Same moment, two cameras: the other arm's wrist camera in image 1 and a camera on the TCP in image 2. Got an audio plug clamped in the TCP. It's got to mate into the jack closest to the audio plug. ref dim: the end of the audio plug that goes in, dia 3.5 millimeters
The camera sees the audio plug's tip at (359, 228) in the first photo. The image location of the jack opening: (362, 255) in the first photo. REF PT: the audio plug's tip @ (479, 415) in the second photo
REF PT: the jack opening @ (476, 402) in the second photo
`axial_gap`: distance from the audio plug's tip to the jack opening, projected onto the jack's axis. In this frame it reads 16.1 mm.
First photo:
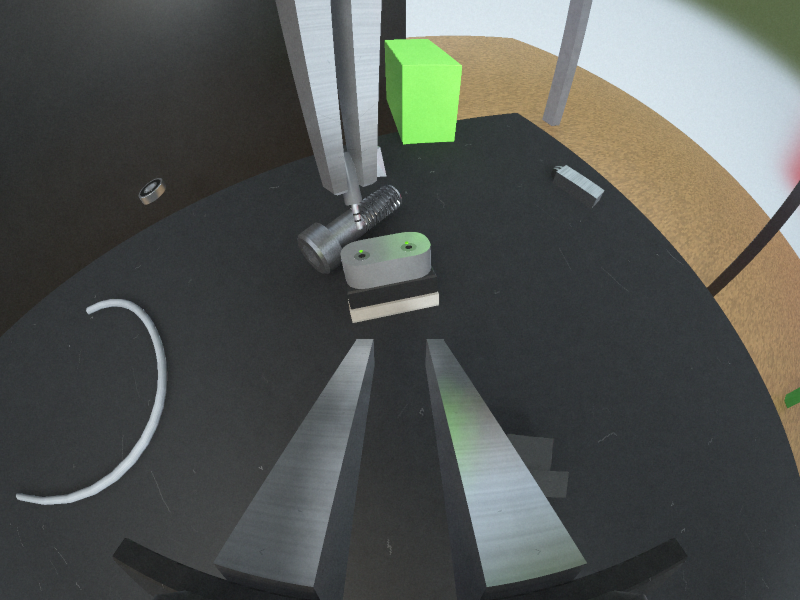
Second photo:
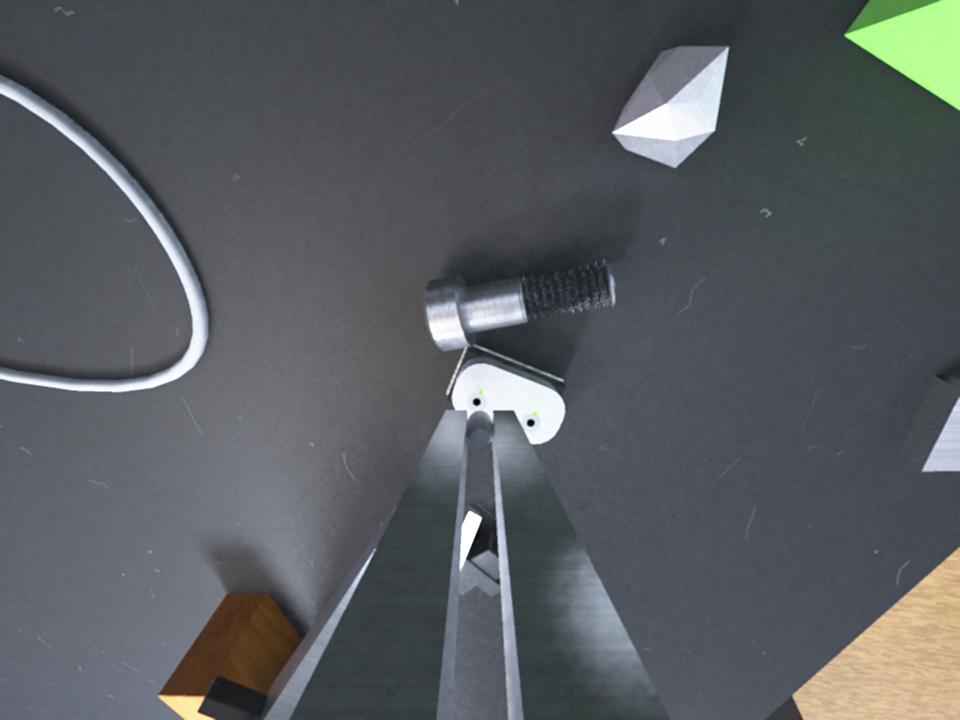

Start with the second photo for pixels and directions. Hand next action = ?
Tilt the audio plug's rear end 10° to the far side, pivoting on its tip. Shift the audio plug 1 mm left. Then slide it straight in.
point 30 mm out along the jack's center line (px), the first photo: (353, 204)
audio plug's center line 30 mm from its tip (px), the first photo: (346, 171)
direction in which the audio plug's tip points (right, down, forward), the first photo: [0.17, 0.83, 0.53]
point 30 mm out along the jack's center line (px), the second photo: (476, 427)
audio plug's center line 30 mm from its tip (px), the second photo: (480, 431)
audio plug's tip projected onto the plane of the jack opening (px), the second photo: (479, 402)
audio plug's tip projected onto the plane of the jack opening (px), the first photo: (364, 255)
